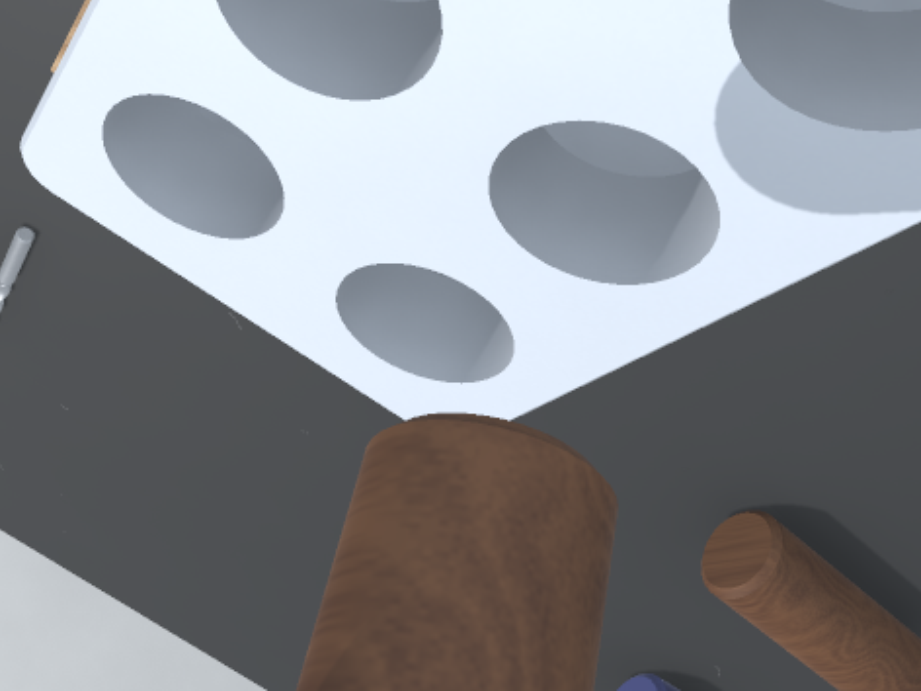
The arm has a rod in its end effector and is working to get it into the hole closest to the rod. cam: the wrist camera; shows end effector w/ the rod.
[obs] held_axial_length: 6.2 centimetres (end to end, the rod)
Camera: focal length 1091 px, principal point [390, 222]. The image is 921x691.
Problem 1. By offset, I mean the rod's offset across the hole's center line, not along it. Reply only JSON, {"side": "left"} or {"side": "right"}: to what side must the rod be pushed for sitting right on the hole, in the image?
{"side": "right"}
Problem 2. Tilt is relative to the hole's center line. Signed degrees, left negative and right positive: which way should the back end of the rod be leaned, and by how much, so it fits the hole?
-5°
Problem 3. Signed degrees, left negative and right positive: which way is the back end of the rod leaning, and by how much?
+5°
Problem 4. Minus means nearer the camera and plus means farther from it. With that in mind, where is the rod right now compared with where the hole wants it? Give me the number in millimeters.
-4.2 mm
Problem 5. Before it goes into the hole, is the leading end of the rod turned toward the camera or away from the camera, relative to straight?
toward
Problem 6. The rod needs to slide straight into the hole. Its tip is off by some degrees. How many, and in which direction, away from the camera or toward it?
3 degrees, toward the camera.
